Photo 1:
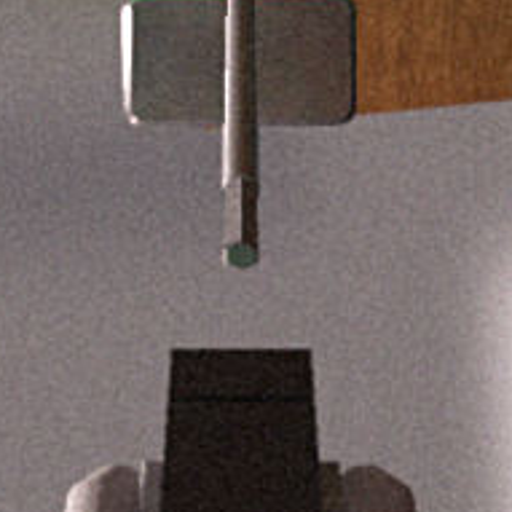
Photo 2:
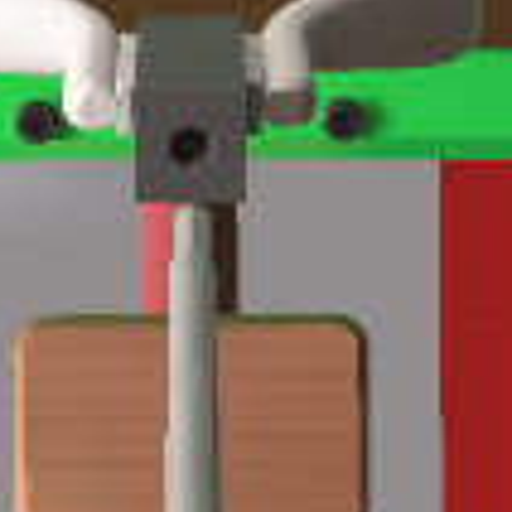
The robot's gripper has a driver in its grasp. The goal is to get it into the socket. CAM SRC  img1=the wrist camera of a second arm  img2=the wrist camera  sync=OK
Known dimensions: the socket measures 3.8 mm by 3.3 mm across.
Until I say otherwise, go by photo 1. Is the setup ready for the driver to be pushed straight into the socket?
Yes. It's lined up and straight, so push it straight in.
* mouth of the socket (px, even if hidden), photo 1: (241, 403)
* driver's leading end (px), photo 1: (241, 256)
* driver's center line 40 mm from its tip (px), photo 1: (241, 45)
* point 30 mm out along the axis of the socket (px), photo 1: (241, 179)
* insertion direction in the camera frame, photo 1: [0.00, 0.44, -0.90]
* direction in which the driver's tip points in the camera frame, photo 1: [0.00, 0.44, -0.90]
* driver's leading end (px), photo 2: (191, 221)
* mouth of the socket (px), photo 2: (190, 147)
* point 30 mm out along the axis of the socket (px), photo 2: (192, 280)
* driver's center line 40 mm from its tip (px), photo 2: (193, 452)
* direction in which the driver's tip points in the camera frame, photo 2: [0.00, -0.47, 0.88]
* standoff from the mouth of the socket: 17.9 mm
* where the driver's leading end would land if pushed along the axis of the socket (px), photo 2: (190, 147)
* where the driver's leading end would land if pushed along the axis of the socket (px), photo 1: (241, 403)
